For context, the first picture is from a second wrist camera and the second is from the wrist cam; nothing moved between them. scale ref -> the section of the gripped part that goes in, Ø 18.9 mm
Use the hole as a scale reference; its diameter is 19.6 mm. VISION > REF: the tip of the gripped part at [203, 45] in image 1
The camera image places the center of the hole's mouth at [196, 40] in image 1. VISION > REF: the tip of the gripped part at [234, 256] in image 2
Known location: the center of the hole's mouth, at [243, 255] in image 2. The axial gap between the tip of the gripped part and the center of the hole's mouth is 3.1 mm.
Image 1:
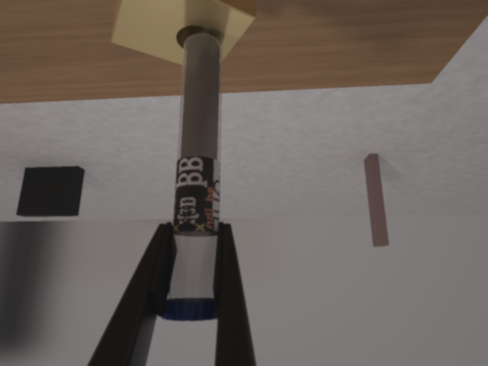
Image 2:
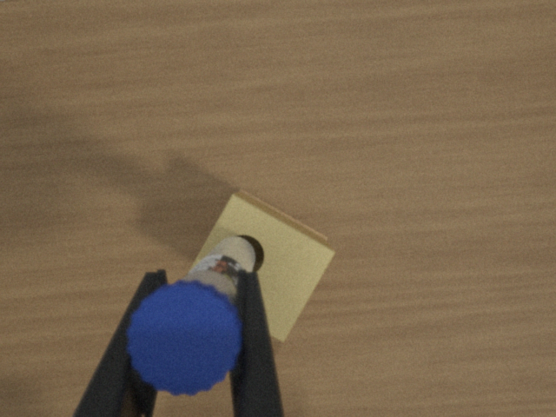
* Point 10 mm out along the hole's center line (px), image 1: [195, 57]
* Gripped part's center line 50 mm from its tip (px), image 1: [199, 140]
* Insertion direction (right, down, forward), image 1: [0.00, -0.96, 0.27]
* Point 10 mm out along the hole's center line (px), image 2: [241, 259]
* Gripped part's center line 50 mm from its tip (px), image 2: [222, 276]
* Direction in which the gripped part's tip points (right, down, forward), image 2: [0.00, -0.04, 1.00]
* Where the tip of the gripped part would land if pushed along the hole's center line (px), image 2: [235, 256]
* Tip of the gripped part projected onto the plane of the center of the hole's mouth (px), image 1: [203, 40]
